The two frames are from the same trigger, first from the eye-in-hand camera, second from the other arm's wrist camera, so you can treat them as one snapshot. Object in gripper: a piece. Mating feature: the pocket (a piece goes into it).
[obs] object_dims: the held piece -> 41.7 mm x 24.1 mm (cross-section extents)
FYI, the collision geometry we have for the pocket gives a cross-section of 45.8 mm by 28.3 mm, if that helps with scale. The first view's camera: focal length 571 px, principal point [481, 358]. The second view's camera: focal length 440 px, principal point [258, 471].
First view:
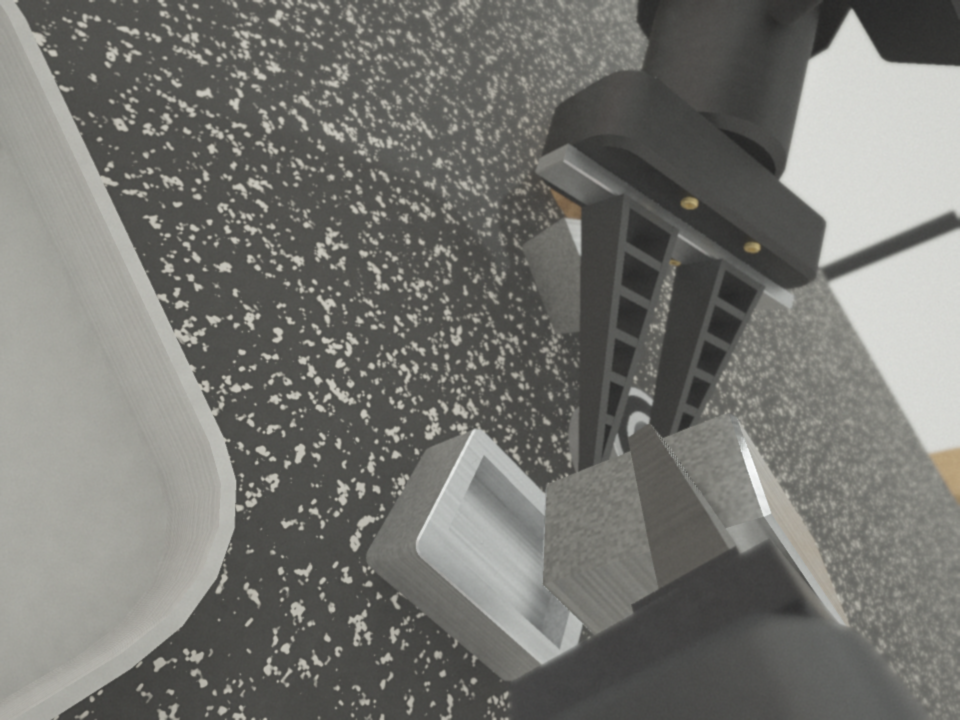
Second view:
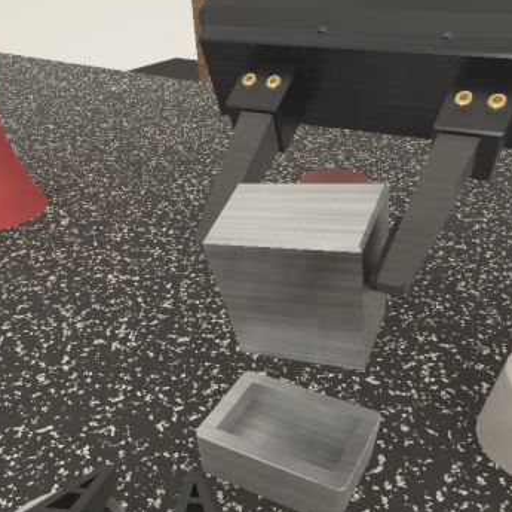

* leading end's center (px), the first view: [594, 586]
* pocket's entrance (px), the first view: [521, 550]
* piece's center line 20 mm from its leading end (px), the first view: [682, 561]
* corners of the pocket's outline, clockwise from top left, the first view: [483, 454], [584, 556], [559, 649], [441, 542]
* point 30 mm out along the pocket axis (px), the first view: [614, 532]
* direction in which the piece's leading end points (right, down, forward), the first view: [-0.79, 0.43, 0.43]
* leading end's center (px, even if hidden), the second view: [312, 334]
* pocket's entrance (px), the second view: [289, 423]
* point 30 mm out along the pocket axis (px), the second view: [291, 354]
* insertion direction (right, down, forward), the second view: [0.03, 0.62, 0.78]
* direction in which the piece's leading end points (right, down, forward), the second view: [0.22, 0.46, 0.86]
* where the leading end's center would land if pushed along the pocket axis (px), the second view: [307, 399]
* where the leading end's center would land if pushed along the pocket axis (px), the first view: [501, 597]
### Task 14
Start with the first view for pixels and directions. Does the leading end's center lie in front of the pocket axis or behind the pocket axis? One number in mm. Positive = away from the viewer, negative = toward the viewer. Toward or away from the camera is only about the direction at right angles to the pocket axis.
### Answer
-9.7
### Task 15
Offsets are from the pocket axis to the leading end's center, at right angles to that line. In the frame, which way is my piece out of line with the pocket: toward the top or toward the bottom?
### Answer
bottom
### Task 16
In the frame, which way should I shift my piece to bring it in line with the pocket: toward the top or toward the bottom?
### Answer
top
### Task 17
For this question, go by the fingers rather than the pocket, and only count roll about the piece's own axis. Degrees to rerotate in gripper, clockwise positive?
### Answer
+5.4°
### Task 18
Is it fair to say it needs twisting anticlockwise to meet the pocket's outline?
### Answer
No
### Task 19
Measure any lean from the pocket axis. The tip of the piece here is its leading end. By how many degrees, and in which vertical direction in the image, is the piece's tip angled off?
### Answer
7.6° down
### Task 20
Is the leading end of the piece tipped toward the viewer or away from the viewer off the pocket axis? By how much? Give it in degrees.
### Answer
13.1° toward
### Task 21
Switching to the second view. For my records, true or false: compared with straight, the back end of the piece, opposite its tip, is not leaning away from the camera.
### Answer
True
